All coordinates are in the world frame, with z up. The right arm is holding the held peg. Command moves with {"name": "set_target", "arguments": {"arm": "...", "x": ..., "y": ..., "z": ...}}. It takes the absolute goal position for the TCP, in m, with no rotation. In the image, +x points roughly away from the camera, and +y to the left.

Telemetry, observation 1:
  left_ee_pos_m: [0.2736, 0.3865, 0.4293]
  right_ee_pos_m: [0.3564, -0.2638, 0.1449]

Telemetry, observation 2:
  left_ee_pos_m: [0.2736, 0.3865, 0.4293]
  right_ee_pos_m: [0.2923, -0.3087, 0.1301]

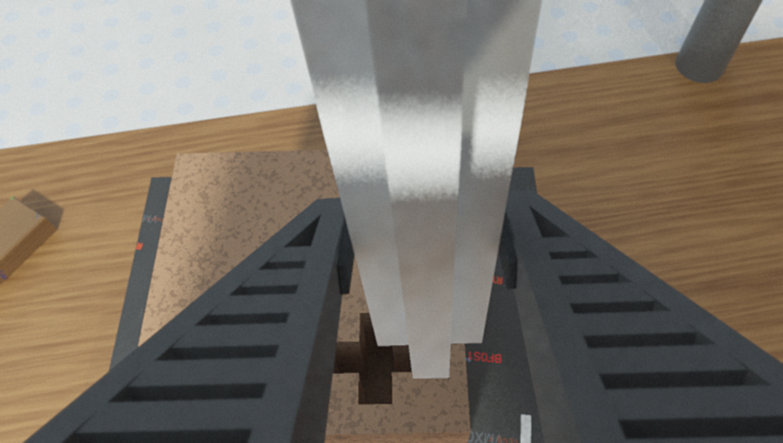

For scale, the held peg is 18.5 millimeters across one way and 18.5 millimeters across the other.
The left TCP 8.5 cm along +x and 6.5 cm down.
{"name": "set_target", "arguments": {"arm": "left", "x": 0.3586, "y": 0.3865, "z": 0.3643}}

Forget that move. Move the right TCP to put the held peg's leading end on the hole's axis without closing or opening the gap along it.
{"name": "set_target", "arguments": {"arm": "right", "x": 0.2914, "y": -0.2982, "z": 0.1301}}
